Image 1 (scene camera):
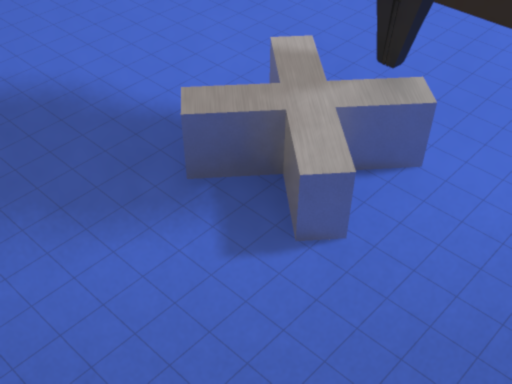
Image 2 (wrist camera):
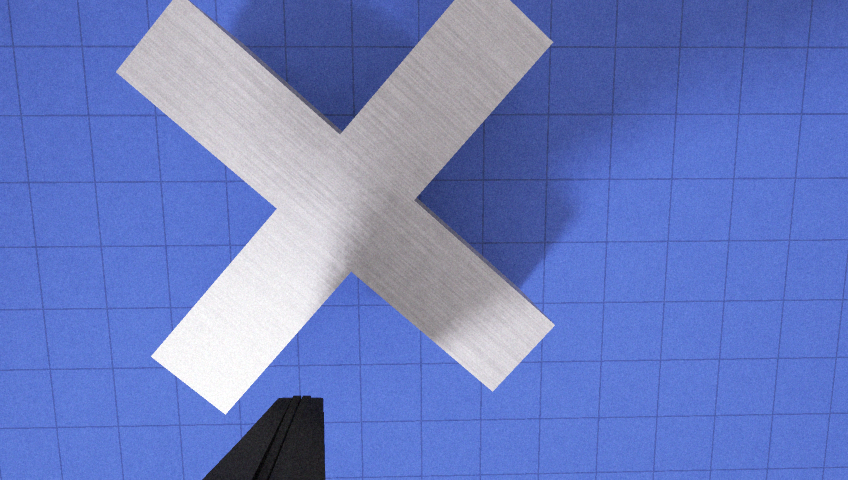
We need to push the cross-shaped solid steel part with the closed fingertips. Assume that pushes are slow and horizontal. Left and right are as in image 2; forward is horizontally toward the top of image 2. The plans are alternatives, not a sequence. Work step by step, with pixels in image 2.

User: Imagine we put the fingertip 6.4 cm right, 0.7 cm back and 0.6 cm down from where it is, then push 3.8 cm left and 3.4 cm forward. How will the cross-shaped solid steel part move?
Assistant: Center of mass: [355, 200]
Path: [595, 420] to [428, 272]
The line of the push goes through the center of mass.
That leaves almost no lever to turn it.
Answer: It slides along with almost no turn.

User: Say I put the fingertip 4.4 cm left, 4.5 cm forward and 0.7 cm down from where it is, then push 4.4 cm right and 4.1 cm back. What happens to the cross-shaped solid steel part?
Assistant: Center of mass: [355, 200]
Path: [93, 190] to [310, 376]
Looking along the push, its line passes 3.5 cm right of the center of mass.
Pushing on the right turns it counterclockwise.
Answer: It slides, and turns counterclockwise by about 35° (seen from above).

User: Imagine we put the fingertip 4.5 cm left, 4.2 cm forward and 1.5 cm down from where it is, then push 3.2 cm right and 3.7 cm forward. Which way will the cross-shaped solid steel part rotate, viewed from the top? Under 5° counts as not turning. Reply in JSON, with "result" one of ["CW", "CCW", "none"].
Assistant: Center of mass: [355, 200]
Path: [109, 203] to [242, 31]
Looking along the push, its line passes 4.2 cm left of the center of mass.
Pushing on the left turns it clockwise.
Answer: {"result": "CW"}

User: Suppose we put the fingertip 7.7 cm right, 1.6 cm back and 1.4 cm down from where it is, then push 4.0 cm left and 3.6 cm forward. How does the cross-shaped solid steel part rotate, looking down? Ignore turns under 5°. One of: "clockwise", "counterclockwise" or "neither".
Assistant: Center of mass: [355, 200]
Path: [632, 438] to [471, 298]
Looking along the push, its line passes 0.1 cm right of the center of mass.
That leaves almost no lever to turn it.
Answer: neither

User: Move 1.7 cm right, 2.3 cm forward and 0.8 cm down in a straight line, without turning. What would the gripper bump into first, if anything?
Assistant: Path of the gripper's tip: [303, 410] to [384, 292]
Height above the table: 3.2 cm to 2.4 cm
After 2.5 cm, a finger hits the cross-shaped solid steel part at [395, 305].
Answer: The cross-shaped solid steel part
